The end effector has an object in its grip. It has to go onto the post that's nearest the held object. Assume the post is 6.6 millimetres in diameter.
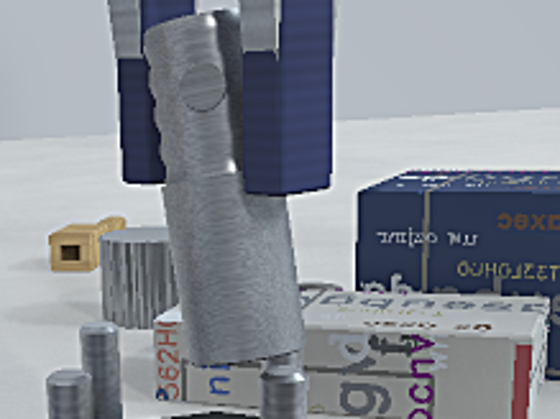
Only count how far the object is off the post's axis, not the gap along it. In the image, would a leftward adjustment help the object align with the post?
No
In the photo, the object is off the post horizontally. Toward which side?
The left side
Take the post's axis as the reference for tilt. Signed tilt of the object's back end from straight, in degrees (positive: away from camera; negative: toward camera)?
+7°
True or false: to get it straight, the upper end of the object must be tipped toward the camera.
True
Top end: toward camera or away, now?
away
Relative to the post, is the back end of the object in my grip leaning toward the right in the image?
No
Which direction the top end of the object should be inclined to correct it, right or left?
It should be inclined to the right.
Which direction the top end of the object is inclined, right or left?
It is inclined to the left.
